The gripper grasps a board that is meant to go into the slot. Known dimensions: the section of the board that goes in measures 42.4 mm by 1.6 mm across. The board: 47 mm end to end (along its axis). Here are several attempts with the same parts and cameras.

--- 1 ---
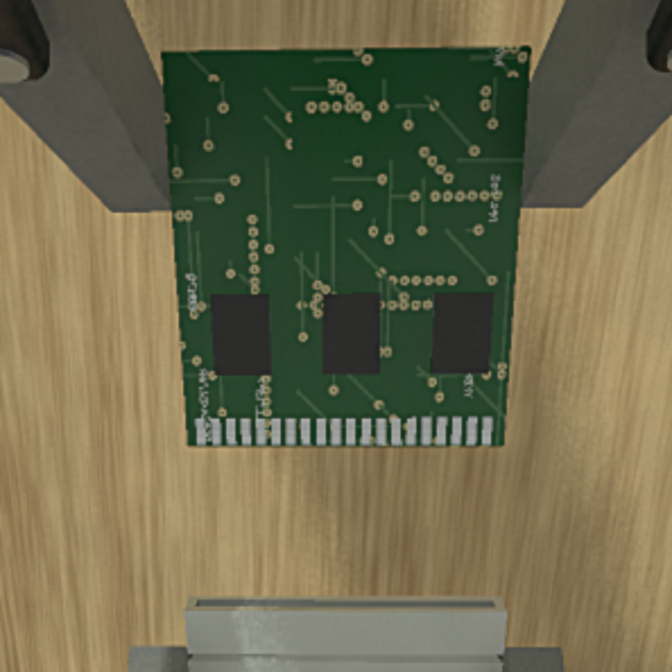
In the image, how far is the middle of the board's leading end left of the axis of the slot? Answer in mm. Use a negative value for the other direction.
0.0

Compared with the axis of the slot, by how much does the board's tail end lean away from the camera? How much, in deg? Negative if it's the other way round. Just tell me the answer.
0

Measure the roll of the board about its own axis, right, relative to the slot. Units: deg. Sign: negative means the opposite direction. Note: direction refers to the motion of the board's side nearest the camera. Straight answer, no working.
0

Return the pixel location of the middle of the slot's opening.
(344, 603)

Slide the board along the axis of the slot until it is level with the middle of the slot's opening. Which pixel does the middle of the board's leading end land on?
(344, 603)

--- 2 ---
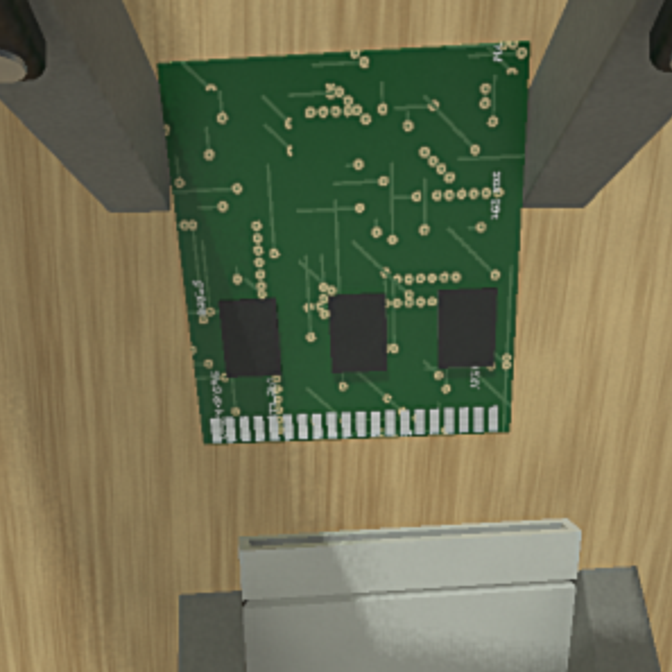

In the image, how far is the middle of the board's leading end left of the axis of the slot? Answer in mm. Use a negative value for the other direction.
7.7

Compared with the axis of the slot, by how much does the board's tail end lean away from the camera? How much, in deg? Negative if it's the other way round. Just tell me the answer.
-7

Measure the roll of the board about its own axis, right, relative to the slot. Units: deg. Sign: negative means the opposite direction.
-9

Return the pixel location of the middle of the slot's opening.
(410, 534)

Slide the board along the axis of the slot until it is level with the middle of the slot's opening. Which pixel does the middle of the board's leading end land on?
(355, 510)

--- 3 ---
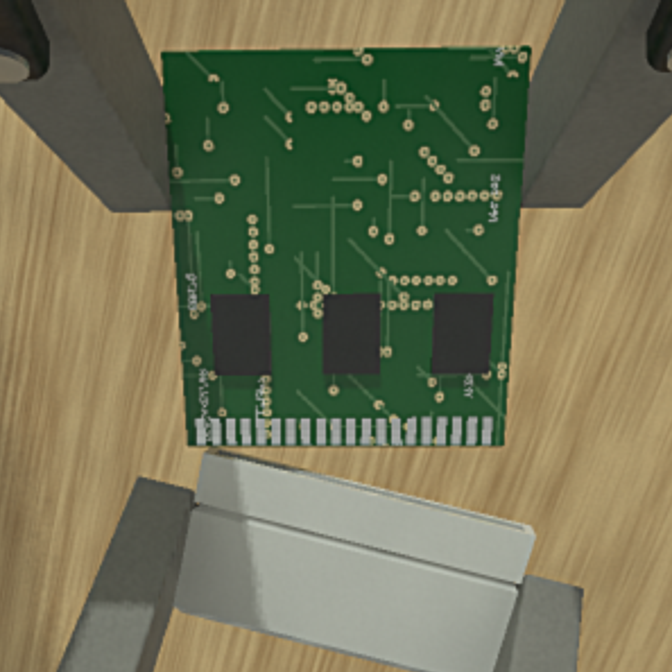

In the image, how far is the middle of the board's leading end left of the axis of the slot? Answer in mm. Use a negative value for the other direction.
4.7

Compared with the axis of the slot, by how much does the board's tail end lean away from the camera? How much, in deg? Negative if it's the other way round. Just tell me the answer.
-6

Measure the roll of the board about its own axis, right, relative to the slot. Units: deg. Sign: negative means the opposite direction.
5

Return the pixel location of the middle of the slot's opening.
(369, 489)

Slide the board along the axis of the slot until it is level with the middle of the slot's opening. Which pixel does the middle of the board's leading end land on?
(336, 481)

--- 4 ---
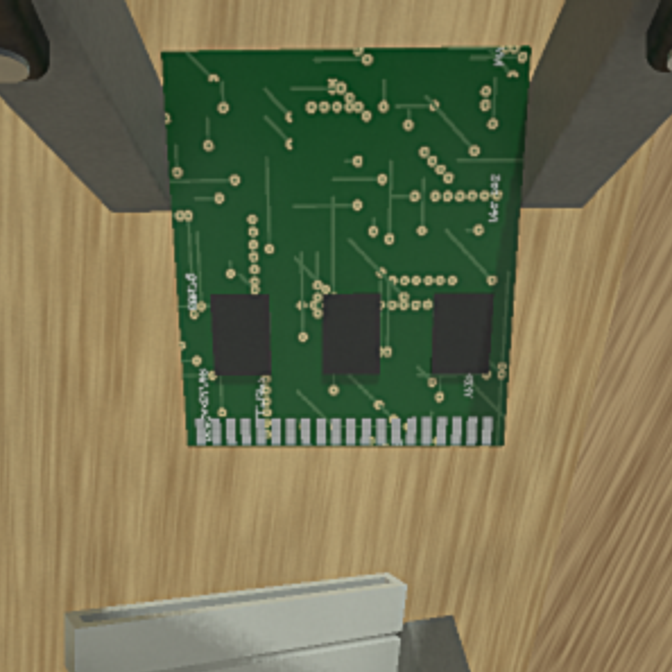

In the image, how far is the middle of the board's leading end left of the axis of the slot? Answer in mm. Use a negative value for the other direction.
-11.0

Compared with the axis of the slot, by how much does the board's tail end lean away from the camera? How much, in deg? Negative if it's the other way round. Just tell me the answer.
-4

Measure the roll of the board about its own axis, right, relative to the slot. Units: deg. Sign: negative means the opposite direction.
-30

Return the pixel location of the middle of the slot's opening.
(248, 597)

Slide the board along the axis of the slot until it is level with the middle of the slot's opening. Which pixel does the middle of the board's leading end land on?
(333, 572)

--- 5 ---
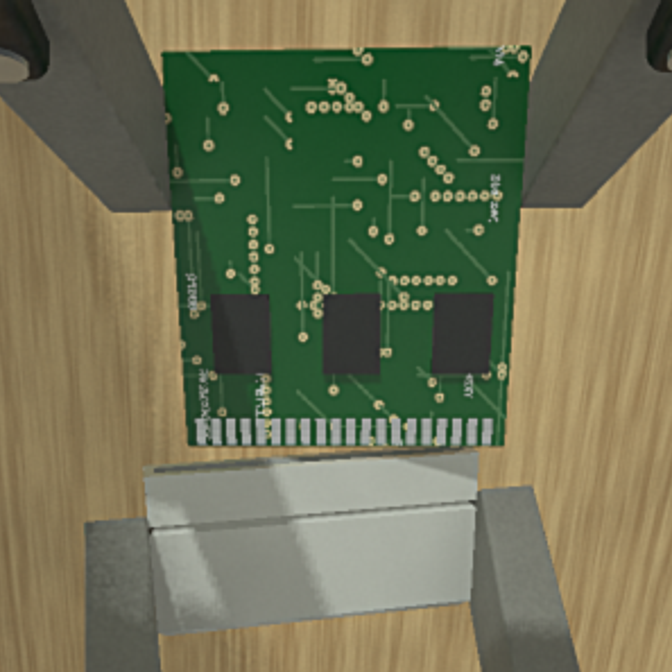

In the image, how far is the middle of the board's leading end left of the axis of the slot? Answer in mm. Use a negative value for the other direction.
-4.2

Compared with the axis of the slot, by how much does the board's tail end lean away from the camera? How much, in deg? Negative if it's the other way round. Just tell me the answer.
0

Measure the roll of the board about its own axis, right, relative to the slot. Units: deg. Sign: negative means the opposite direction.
-14

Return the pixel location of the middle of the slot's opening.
(313, 458)

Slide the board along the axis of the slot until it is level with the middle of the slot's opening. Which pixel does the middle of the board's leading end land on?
(344, 460)

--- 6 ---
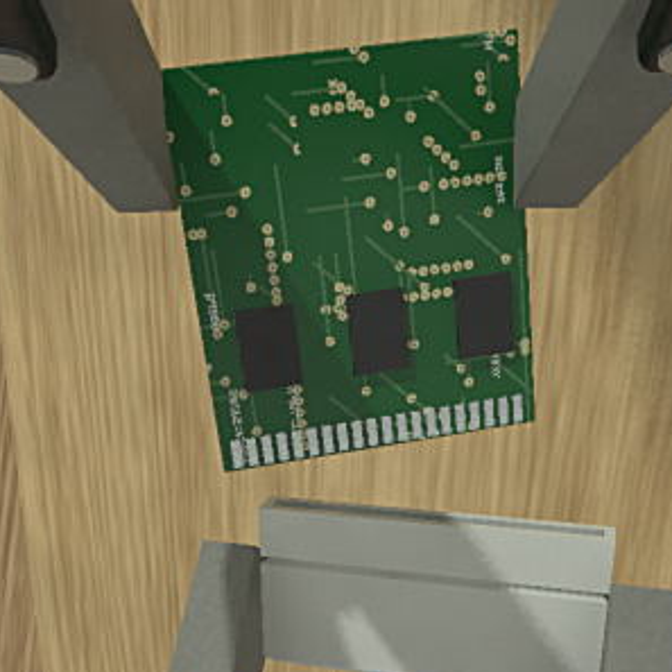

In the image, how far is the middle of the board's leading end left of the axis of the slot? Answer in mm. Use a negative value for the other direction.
6.7

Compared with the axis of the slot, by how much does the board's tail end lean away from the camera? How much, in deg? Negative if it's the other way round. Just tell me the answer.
1

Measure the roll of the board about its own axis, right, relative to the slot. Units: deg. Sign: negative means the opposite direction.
26

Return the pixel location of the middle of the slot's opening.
(430, 517)

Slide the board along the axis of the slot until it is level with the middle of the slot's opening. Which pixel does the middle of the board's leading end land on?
(380, 500)

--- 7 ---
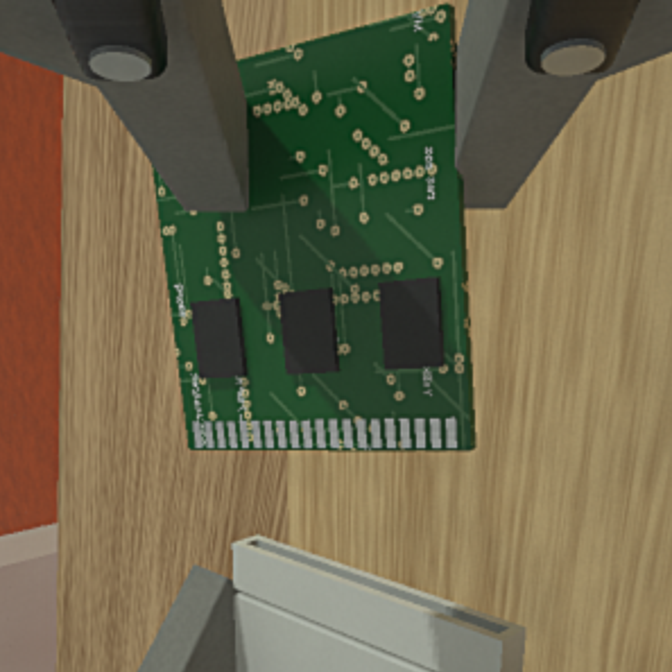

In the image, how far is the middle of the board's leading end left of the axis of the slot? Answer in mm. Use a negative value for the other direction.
5.8

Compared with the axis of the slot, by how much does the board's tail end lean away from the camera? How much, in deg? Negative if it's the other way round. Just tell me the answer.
5

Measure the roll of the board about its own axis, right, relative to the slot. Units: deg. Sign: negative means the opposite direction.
13

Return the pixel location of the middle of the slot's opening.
(362, 580)

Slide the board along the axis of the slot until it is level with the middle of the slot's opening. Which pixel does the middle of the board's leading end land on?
(319, 565)

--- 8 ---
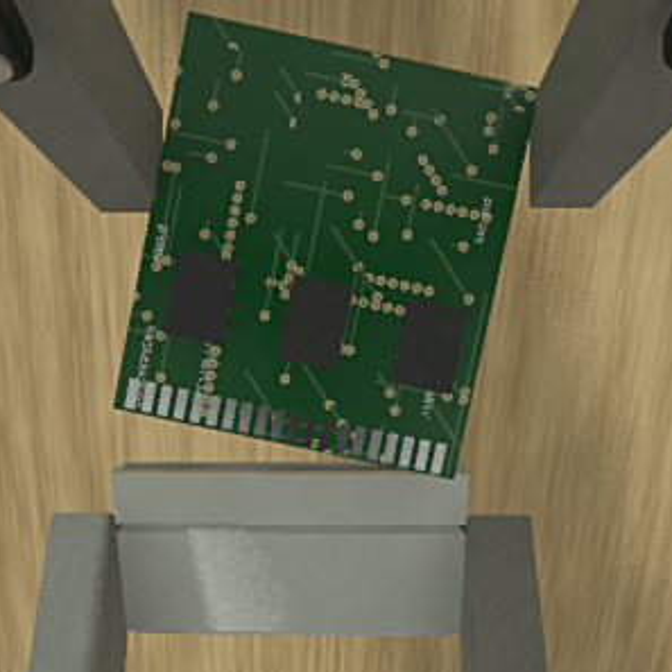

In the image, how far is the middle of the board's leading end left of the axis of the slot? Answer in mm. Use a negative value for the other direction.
0.6

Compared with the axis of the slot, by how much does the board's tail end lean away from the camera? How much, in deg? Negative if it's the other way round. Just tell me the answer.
17

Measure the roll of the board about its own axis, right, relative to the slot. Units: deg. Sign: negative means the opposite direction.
1

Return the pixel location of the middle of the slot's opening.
(289, 467)

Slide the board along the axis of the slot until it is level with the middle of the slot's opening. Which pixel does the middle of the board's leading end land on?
(285, 480)
